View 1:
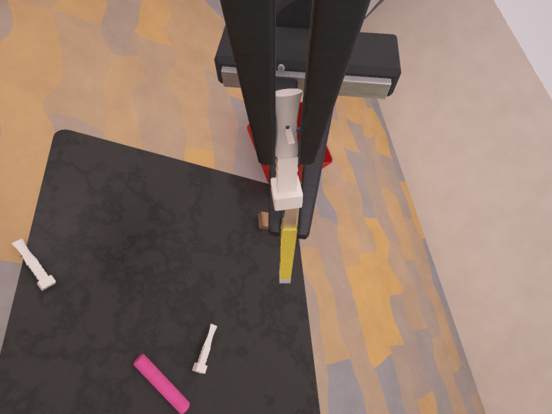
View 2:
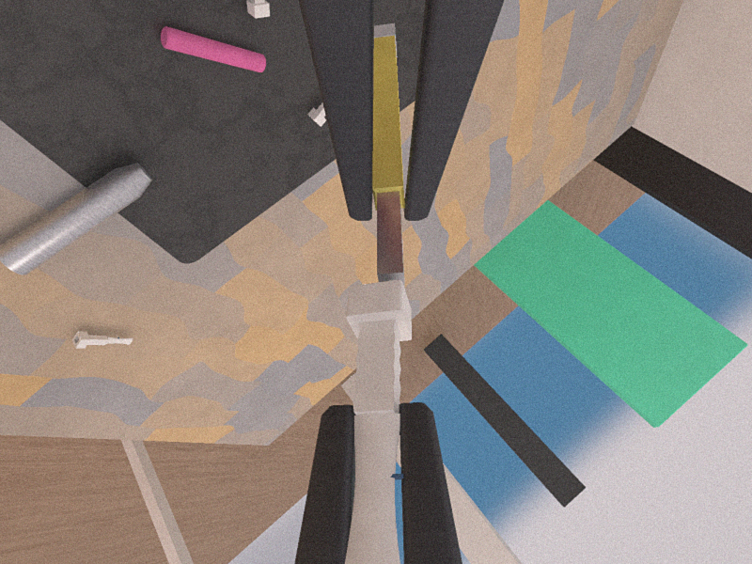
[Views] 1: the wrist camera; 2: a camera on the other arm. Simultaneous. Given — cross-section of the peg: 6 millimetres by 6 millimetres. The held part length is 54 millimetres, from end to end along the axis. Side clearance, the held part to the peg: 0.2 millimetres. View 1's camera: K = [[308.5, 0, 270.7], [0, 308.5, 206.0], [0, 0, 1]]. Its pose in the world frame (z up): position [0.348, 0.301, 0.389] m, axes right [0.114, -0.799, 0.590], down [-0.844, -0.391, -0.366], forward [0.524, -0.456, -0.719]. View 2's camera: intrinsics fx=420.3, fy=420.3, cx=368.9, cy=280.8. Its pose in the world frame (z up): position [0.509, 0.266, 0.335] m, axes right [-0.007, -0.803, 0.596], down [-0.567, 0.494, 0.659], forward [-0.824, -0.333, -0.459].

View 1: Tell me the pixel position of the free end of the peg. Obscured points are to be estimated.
[291, 196]
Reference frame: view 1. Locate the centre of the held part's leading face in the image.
[286, 198]
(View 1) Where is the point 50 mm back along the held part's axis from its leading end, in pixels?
[286, 104]
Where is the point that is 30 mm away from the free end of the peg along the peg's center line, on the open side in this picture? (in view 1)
[295, 153]
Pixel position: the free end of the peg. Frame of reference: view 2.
[391, 280]
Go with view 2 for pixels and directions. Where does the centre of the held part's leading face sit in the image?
[381, 298]
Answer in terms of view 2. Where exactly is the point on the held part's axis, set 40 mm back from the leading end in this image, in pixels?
[374, 481]
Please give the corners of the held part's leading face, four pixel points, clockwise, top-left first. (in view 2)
[348, 285], [401, 278], [411, 310], [362, 315]
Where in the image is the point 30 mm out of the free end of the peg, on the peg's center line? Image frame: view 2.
[394, 409]
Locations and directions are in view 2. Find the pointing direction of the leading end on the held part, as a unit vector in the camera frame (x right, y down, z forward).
[0.04, -0.78, 0.63]
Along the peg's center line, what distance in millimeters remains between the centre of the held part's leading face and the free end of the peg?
3 mm
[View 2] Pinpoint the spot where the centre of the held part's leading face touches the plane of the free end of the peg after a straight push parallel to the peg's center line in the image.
[380, 288]
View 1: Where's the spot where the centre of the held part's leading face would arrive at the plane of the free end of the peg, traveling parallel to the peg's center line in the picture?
[286, 201]
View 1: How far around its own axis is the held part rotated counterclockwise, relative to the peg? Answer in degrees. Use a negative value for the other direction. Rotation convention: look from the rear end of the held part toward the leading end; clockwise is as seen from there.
8
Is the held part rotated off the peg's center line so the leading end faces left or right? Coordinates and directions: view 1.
right
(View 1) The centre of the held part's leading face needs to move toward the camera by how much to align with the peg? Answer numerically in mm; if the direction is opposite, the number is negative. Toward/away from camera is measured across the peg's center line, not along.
-3
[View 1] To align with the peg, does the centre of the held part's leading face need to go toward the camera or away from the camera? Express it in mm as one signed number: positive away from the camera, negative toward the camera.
3
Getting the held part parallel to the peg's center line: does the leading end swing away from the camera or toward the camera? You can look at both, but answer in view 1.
away
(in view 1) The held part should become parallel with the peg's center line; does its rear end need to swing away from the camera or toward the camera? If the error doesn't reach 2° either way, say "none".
toward
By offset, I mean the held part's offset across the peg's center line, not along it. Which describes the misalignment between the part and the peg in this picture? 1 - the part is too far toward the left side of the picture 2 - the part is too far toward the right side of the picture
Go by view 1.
1
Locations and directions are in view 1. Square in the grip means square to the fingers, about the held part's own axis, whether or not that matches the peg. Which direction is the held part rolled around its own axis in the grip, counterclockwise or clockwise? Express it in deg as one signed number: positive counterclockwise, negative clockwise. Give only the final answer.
8
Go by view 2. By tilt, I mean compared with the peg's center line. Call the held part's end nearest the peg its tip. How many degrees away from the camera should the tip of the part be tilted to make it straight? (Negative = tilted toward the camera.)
-4°
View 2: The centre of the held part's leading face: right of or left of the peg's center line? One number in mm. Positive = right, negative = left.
-2
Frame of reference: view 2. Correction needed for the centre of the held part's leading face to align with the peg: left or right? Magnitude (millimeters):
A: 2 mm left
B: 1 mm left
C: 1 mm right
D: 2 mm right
D
